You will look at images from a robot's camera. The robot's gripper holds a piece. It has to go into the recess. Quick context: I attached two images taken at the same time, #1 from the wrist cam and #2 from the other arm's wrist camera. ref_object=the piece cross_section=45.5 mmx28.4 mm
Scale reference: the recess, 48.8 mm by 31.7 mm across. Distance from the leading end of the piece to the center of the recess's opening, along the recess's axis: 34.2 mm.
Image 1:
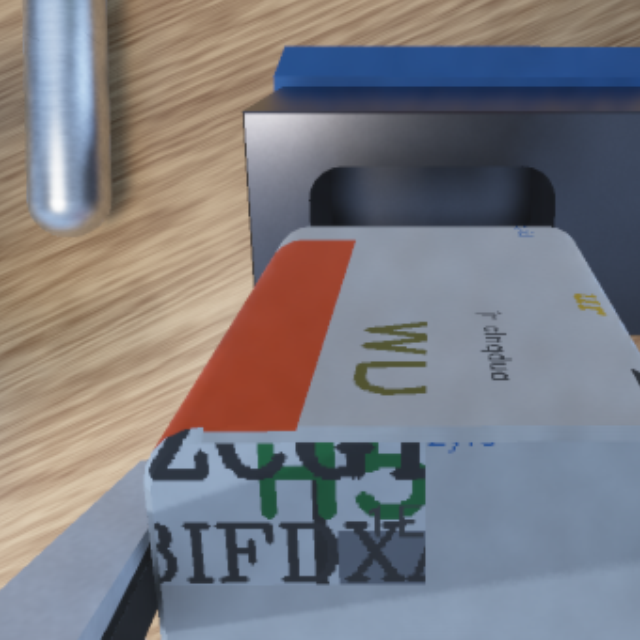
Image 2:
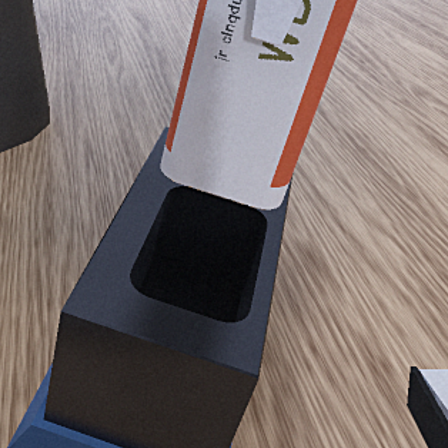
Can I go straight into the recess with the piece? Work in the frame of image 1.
Yes. It's lined up and straight, so slide it straight in.
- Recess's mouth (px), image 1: (432, 243)
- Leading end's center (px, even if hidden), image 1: (428, 312)
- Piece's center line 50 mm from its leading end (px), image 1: (426, 548)
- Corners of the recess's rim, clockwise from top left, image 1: (307, 166), (557, 166), (550, 315), (314, 316)
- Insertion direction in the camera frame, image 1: [-0.02, -0.24, 0.97]
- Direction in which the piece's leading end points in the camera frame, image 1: [-0.01, -0.24, 0.97]
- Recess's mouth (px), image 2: (204, 246)
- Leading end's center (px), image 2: (233, 145)
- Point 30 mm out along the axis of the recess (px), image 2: (231, 158)
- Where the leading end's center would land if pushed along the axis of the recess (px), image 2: (202, 247)
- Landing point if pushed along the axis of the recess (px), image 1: (428, 241)
